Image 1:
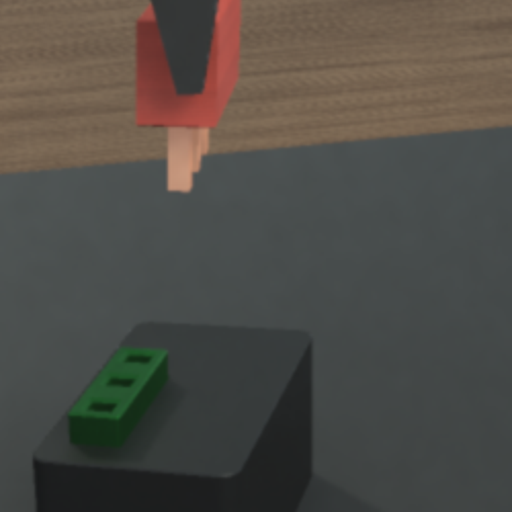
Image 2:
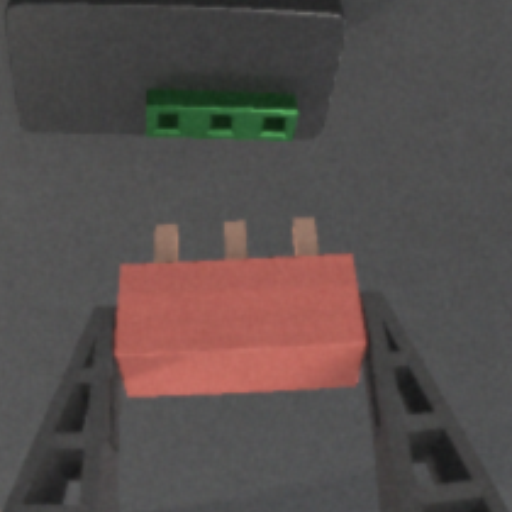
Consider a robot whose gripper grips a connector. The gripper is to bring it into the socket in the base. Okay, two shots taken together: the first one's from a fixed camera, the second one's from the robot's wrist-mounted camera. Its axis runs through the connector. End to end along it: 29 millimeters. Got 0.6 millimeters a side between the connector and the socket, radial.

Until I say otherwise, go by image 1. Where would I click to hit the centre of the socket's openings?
[119, 379]
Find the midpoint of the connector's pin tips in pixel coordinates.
[188, 169]
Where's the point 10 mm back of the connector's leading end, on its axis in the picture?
[189, 112]
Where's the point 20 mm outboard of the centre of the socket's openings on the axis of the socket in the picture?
[114, 277]
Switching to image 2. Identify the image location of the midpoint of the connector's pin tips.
[235, 228]
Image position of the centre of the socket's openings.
[221, 125]
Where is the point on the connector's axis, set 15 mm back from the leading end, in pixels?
[238, 297]
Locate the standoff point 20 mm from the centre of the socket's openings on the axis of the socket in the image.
[224, 192]
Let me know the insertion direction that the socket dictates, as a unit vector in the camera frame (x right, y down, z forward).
[-0.03, -0.80, 0.60]
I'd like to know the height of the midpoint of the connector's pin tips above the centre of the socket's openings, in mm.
40 mm
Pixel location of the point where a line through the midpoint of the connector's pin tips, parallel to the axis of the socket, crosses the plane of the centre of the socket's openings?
[226, 76]
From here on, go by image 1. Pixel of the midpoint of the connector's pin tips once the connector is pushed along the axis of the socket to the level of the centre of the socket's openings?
[194, 384]
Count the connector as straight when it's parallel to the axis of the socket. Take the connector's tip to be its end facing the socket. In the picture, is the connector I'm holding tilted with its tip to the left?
Yes
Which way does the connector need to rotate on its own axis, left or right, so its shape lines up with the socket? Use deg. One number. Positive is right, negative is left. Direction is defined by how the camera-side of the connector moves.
-7.2
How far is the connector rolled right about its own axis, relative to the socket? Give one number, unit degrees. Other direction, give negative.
7.2
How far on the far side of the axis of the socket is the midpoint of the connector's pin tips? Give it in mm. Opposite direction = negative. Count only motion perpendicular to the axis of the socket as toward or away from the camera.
-4
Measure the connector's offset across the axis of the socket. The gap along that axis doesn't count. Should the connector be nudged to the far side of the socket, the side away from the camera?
Yes
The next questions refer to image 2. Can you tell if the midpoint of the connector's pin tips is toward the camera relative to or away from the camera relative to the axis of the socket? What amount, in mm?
Toward, 14 mm
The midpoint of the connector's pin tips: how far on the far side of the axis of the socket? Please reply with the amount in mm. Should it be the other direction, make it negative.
-14
